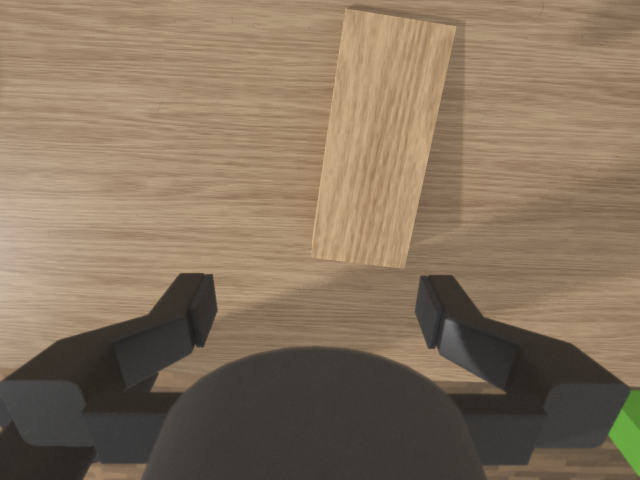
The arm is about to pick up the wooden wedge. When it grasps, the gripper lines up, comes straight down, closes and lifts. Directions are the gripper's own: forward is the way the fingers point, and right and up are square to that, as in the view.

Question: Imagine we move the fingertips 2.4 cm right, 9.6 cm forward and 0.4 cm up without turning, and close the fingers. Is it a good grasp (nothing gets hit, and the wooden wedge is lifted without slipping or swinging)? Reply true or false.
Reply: true
